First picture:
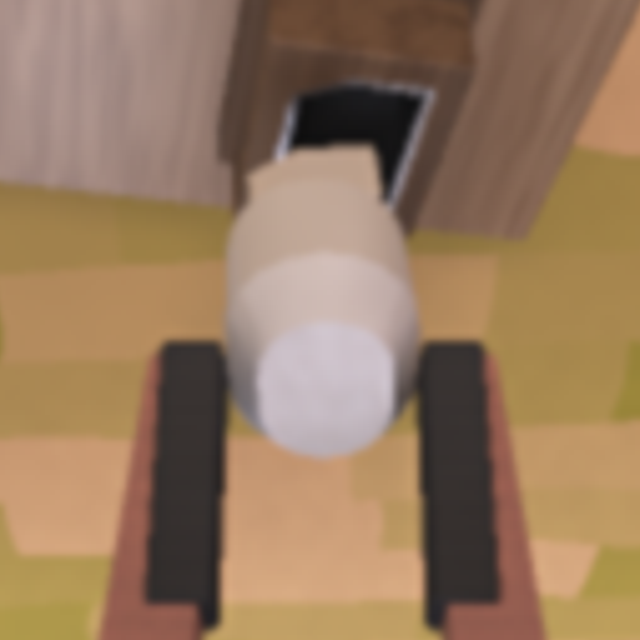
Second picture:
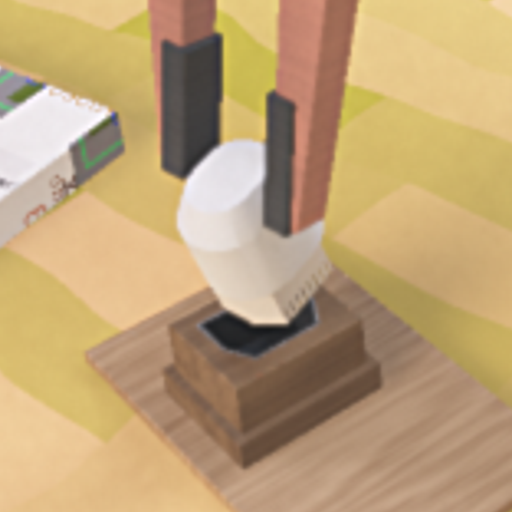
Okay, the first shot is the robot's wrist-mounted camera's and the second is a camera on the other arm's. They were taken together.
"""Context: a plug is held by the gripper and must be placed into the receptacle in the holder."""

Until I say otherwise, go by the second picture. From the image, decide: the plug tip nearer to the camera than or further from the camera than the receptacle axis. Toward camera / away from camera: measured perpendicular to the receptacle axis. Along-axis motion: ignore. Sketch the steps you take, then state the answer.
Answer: The second picture: tip at x=283, y=283, receptacle at x=264, y=320
The first picture: tip at x=311, y=224, receptacle at x=347, y=148
Let g be the gap along the axis, d the offset away from the second picture's camera, and s the offset to the right in the second picture
s ≈ 4.6 mm
In the second picture it looks 6.6 mm out along the axis: 0.75 g + 0.66 d - 0.01 s = 6.6
In the first picture it looks -4.8 mm across the axis (right is positive): 0.71 d - 0.7 s = -4.8
Solving: g = 10.8 mm, d = -2.2 mm
So: nearer
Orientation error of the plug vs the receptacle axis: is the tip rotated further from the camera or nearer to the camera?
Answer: further
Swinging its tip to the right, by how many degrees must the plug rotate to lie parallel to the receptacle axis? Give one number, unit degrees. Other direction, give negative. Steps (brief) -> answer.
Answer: Tip at x=283, y=283
30 mm back along its center line: x=232, y=185
If it were straight, that would be at x=267, y=157
The difference has a component of 38.5 px to the left
At about 5.54 px/mm, that's 38.5 / 5.54 = 6.9 mm
Its back end leans asin(6.9 / 30) = 13° that way, so its tip points to the right
So: -13
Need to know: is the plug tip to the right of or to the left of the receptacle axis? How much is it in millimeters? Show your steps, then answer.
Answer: Tip at x=283, y=283, receptacle at x=264, y=320
Gap along the axis ≈ 10.7 mm
Pushed straight in, it lands at x=288, y=324
Its miss has a component of 23.3 px to the right
Scale that way ≈ 5.11 px/mm
Offset = 23.3 / 5.11 = 4.6 mm
So: right, 4.6 mm
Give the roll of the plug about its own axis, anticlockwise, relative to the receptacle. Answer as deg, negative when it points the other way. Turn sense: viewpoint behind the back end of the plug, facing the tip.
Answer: 12
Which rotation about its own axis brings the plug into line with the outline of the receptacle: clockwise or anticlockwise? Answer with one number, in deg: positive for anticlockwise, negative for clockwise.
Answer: -12
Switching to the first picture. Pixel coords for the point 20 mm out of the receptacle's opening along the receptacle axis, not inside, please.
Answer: x=354, y=271
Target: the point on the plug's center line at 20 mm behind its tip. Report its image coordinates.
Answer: x=319, y=319
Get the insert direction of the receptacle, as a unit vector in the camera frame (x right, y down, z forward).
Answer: [-0.03, -0.80, 0.60]
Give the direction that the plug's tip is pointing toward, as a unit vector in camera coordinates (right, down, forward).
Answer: [-0.05, -0.59, 0.81]
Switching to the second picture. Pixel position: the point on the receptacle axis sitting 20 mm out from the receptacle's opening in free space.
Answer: x=253, y=241
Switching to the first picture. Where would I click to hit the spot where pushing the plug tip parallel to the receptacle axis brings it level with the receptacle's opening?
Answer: x=309, y=160
